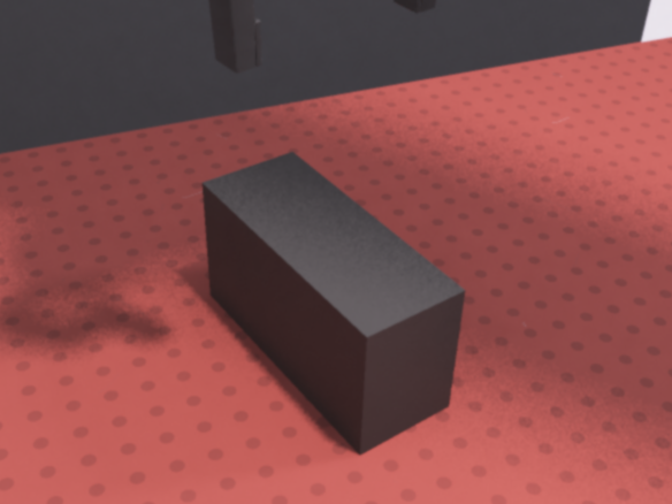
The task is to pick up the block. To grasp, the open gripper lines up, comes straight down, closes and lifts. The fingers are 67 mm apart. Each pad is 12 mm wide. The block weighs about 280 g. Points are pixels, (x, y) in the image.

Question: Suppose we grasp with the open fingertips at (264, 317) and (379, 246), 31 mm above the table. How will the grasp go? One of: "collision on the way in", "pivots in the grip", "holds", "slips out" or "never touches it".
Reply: holds
